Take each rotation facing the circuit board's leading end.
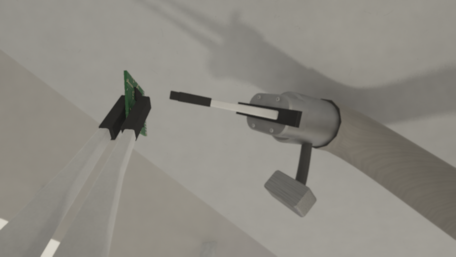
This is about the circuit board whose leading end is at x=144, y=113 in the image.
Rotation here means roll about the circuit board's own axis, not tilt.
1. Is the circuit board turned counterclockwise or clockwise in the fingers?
Clockwise
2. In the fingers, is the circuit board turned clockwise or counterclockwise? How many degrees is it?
Clockwise, 9°
